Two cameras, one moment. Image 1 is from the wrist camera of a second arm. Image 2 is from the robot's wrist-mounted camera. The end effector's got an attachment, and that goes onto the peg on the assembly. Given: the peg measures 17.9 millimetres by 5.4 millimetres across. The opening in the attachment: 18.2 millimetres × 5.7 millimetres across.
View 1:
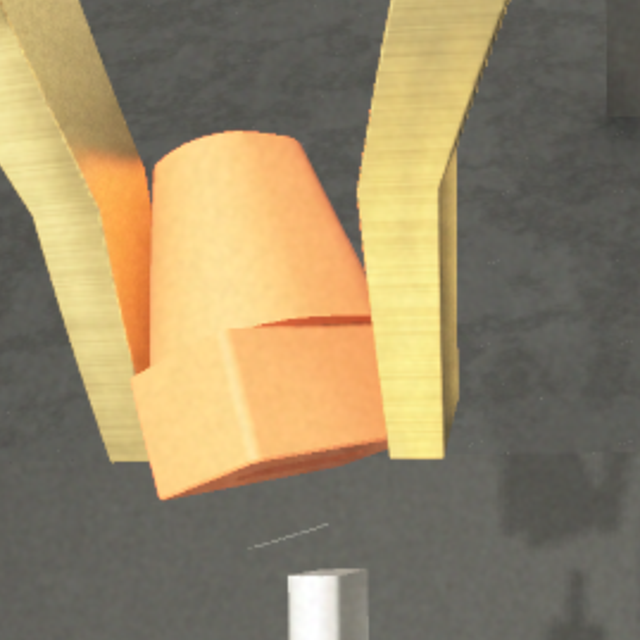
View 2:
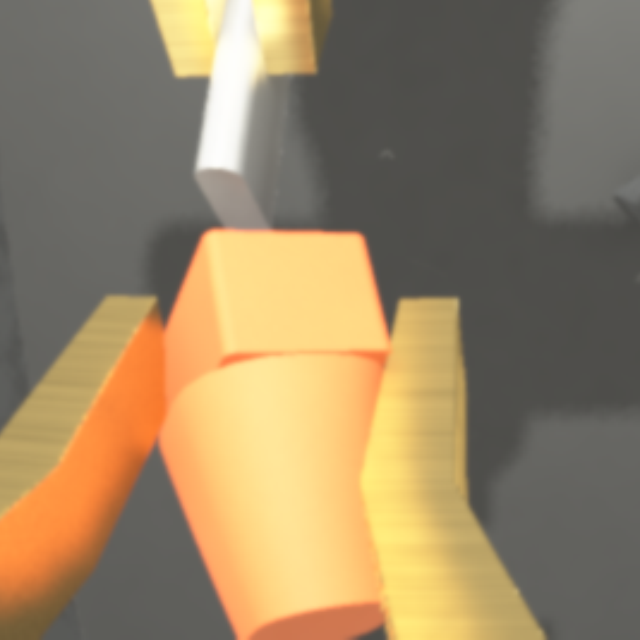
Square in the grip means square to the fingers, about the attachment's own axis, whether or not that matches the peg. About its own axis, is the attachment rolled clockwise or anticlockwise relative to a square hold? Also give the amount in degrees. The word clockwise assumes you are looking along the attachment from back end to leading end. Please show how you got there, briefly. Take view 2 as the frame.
Across its leading end, its midline runs from (175, 301) to (323, 302)
Square in the fingers, that would run from (178, 320) to (325, 284)
So it's rolled about 29° clockwise
So: Clockwise, 29°
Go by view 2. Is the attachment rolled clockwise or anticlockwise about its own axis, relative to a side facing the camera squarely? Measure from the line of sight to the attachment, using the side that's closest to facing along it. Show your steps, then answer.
Across its leading end, its midline runs from (175, 301) to (323, 302)
Square to the camera, that would run from (175, 314) to (326, 290)
So it's rolled about 19° clockwise
So: Clockwise
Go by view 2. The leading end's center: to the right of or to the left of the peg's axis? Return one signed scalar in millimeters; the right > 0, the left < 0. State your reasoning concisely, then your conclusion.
Leading end at (251, 302), peg at (234, 206)
Gap along the axis ≈ 11.7 mm
Pushed straight on, it lands at (261, 207)
Its miss has a component of 27.0 px to the right
Scale that way ≈ 8.85 px/mm
Offset = 27.0 / 8.85 = 3.1 mm
So: 3.1
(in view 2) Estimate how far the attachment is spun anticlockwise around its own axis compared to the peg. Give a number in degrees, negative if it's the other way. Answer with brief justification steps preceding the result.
Across its leading end, its midline runs from (175, 301) to (323, 302)
Matched to the peg, that would run from (178, 320) to (325, 284)
So it's rolled about 30° clockwise
So: -30
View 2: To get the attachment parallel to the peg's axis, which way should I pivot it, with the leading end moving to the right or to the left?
Right
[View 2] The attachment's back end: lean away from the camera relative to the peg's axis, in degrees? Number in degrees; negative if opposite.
-7
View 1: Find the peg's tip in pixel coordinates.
(329, 572)
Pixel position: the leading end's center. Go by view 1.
(302, 464)
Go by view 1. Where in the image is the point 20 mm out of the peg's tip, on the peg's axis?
(329, 387)
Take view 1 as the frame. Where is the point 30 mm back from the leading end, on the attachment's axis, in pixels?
(238, 208)
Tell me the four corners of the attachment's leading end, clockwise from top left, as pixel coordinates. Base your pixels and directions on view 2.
(205, 228), (366, 232), (288, 361), (152, 362)
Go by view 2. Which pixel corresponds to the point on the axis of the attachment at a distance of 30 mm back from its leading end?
(306, 569)
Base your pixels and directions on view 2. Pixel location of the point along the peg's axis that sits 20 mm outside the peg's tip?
(214, 373)
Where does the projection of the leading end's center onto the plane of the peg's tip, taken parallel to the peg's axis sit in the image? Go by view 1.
(303, 572)
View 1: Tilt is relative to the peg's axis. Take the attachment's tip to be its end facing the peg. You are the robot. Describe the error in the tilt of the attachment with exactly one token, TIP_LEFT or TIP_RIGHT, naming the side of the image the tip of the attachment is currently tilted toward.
TIP_RIGHT
